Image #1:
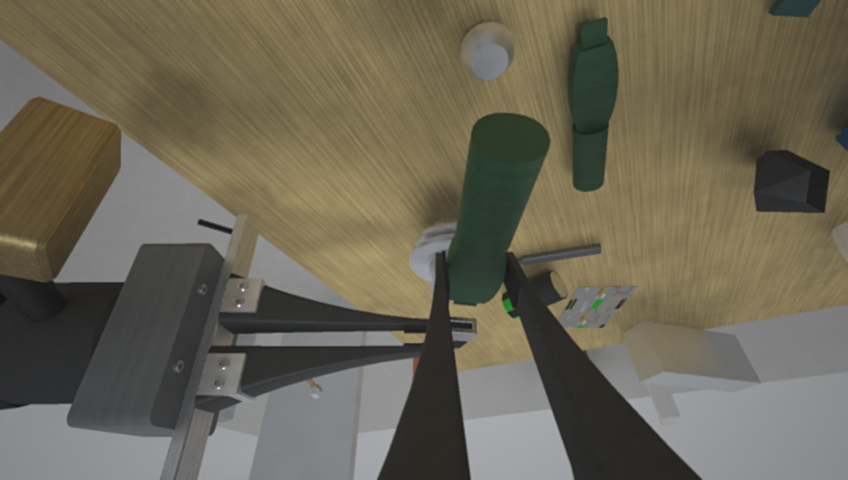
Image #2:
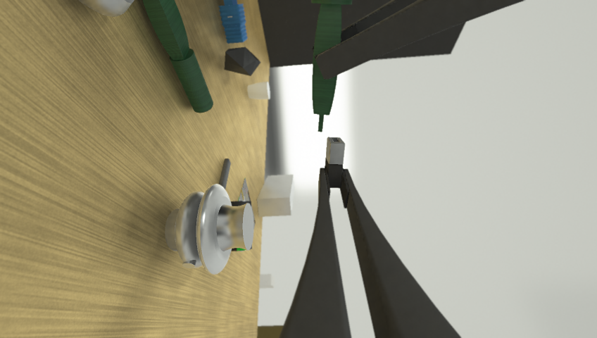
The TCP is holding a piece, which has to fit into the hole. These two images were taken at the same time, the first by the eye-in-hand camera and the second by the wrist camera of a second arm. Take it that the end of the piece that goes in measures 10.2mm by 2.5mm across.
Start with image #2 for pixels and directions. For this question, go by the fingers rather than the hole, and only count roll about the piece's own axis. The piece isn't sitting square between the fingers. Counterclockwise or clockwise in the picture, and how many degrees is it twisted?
Clockwise, 7°

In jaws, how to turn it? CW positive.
-7°

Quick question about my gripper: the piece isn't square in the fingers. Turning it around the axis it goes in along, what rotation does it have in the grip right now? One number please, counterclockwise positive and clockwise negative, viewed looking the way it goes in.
-7°

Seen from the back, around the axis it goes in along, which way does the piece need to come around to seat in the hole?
Counterclockwise

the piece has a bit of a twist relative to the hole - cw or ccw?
cw

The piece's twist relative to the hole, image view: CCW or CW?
CW

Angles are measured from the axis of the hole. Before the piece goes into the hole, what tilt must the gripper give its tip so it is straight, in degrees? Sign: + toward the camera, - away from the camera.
+15°

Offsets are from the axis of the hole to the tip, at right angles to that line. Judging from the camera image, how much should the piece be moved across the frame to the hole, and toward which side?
8.2 mm toward the right

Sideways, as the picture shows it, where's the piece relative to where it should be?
Too far left
